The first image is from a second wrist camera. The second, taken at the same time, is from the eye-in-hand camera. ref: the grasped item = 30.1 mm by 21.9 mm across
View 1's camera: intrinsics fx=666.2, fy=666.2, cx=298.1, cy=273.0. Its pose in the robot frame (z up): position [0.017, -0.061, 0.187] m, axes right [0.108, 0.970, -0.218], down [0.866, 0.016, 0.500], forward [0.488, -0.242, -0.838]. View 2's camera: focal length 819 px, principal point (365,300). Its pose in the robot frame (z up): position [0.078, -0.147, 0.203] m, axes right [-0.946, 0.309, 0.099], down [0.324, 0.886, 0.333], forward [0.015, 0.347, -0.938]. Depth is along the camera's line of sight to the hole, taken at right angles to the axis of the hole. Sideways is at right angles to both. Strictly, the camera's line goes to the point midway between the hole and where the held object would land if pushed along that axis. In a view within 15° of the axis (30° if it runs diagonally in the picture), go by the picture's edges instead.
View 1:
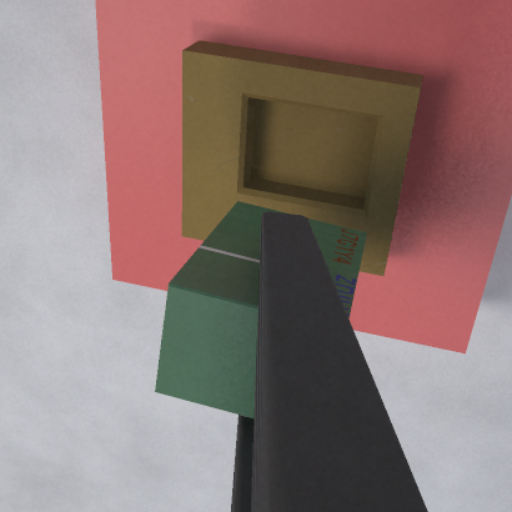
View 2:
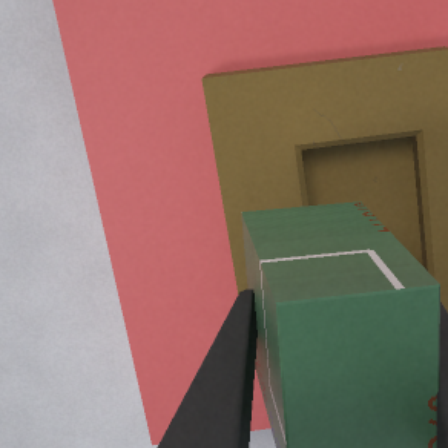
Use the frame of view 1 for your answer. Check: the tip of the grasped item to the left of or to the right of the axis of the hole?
Right

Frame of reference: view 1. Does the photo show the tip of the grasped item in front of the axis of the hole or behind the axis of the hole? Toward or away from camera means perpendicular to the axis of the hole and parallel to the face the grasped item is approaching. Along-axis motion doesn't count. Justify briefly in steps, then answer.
View 1: tip at (293,259), hole at (306,156)
View 2: tip at (306,283), hole at (367,219)
Let g be the gap along the axis, d the offset away from view 1's camera, and s the offset to the right in view 1
s ≈ 8.7 mm
In view 1 it looks 21.8 mm out along the axis: 0.4 g + 0.91 d - 0.06 s = 21.8
In view 2 it looks 6.6 mm out along the axis: 0.26 g - 0.56 d + 0.79 s = 6.6
Solving: g = 26.6 mm, d = 12.8 mm
Answer: Behind

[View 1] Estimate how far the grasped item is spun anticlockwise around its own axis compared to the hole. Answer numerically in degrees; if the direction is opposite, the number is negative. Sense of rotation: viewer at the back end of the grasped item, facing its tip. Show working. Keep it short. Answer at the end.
Across its tip, its midline runs from (230,244) to (356,275)
Matched to the hole, that would run from (230,248) to (357,271)
So it's rolled about 4° clockwise
Answer: -4

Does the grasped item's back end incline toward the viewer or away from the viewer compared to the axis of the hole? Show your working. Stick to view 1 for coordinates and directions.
Tip at (293,259)
30 mm back along its center line: (266,318)
If it were straight, that would be at (258,334)
The difference has a component of 16.9 px toward the viewer
At about 4.08 px/mm, that's 16.9 / 4.08 = 4.1 mm
Its back end leans asin(4.1 / 30) = 8° that way, so its tip points away from the viewer
Answer: Toward
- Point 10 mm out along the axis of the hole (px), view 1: (297,171)
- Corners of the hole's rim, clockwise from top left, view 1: (246,98), (377,120), (362,211), (241,189)
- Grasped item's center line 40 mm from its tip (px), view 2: (352,375)
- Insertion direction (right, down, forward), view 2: [-0.10, -0.33, 0.94]
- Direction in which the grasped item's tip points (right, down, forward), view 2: [-0.23, -0.35, 0.91]
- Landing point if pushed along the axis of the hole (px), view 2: (302,245)
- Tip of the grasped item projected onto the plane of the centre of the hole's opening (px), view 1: (315,211)
